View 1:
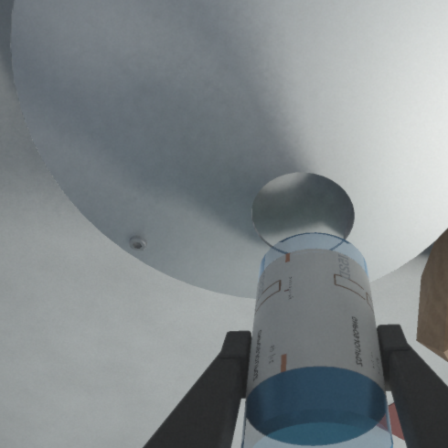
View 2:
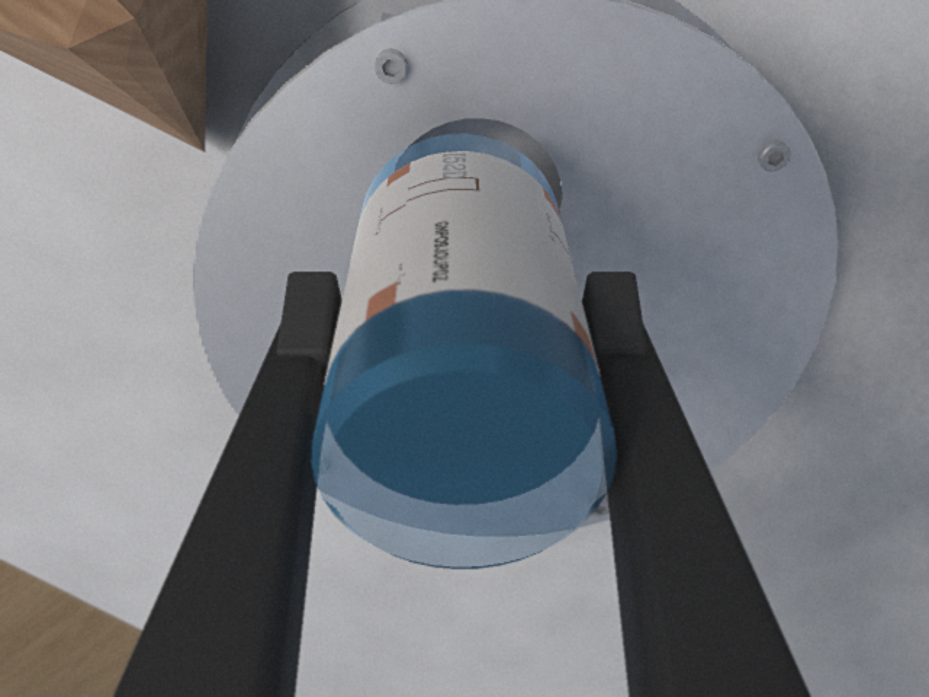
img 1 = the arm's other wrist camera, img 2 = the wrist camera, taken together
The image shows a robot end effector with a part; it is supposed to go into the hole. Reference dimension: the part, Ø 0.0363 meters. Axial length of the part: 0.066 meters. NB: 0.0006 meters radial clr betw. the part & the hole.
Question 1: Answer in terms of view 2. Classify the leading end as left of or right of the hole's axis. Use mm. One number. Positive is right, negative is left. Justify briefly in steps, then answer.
Leading end at [459, 225], hole at [474, 204]
Gap along the axis ≈ 22.1 mm
Pushed straight in, it lands at [456, 175]
Its miss has a component of 15.2 px left
Scale that way ≈ 4.77 px/mm
Offset = 15.2 / 4.77 = 3.2 mm
Final answer: -3.2
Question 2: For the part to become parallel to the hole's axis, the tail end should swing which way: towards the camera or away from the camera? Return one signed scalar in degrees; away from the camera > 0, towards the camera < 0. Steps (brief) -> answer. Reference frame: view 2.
If it were straight, the part would be seen about 28° from end-on
It's seen about 27° from end-on
Its tail end leans 28 - 27 = 1° towards the camera, so its leading end points away from the camera
Final answer: 1
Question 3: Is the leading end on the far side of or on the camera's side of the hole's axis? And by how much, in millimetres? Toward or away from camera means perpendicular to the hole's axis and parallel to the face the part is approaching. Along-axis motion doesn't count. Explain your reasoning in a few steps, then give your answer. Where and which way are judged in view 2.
View 2: leading end at [459, 225], hole at [474, 204]
View 1: leading end at [313, 271], hole at [303, 217]
Let g be the gap along the axis, d the offset away from view 2's camera, and s the offset to the right in view 2
s ≈ -3.2 mm
In view 2 it looks 3.5 mm out along the axis: 0.44 g + 0.9 d + 0.02 s = 3.5
In view 1 it looks 17.9 mm out along the axis: 0.57 g - 0.81 d + 0.12 s = 17.9
Solving: g = 22.2 mm, d = -6.9 mm
Final answer: 6.9 mm to the camera's side
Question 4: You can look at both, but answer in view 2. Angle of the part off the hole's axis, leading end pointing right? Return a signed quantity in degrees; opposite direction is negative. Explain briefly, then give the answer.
Leading end at [459, 225]
50 mm back along its center line: [462, 395]
If it were straight, that would be at [470, 399]
The difference has a component of 7.6 px left
At about 7.46 px/mm, that's 7.6 / 7.46 = 1.0 mm
Its tail end leans asin(1.0 / 50) = 1° that way, so its leading end points right
Final answer: 1
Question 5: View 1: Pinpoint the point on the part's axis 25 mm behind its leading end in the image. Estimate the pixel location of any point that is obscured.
[314, 327]
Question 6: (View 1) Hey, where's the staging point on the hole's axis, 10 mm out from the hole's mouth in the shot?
[302, 234]
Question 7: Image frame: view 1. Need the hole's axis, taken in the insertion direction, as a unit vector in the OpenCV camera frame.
[-0.03, -0.64, 0.77]
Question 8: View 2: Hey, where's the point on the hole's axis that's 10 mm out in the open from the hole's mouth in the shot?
[476, 226]
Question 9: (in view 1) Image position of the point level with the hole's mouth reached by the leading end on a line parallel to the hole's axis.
[313, 232]
